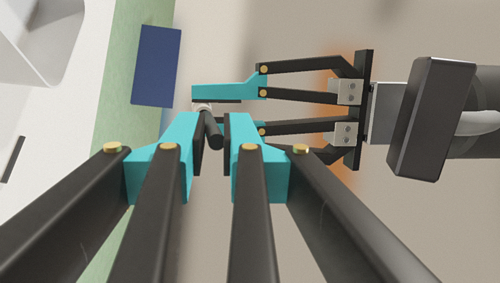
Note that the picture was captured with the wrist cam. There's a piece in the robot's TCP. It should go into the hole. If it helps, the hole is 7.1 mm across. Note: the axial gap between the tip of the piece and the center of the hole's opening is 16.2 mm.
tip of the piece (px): (206, 116)
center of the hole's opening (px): (204, 115)
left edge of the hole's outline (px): (198, 115)
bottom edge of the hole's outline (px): (204, 121)
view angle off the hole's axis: 9°
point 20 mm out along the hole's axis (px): (206, 120)
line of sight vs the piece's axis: 10°
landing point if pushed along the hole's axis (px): (204, 112)
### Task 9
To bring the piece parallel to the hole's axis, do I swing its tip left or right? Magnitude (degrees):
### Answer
0°
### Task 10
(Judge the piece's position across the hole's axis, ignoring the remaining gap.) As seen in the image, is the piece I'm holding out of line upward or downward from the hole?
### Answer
upward
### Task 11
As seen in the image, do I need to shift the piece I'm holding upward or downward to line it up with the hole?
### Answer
downward
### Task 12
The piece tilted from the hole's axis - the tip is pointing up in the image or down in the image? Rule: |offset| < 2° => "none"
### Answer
none
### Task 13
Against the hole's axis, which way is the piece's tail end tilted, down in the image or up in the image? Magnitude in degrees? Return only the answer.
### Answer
0°
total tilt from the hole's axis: 0°
